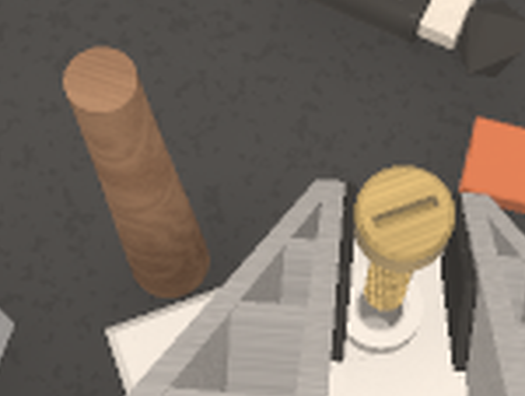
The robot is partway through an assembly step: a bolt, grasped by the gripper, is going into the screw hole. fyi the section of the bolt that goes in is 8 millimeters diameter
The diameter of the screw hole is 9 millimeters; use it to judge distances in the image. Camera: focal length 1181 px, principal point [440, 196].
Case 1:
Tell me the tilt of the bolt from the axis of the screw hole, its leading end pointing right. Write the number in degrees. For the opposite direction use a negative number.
0
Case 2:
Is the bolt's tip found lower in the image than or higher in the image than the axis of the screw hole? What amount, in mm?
0.0 mm
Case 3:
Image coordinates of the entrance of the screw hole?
[380, 305]
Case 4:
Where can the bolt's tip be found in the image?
[384, 291]
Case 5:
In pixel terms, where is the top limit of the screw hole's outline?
[381, 283]
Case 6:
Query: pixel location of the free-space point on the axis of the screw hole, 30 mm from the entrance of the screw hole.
[391, 265]
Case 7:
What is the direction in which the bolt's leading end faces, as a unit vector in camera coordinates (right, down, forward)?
[-0.11, 0.32, 0.94]
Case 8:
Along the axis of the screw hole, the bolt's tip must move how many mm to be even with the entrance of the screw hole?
Hard to tell when looking along the axis: probably 0 to 17 mm. A side view would help.
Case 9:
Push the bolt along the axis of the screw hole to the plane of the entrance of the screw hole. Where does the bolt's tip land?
[380, 305]
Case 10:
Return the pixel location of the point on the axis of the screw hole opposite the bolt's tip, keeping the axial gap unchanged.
[384, 291]
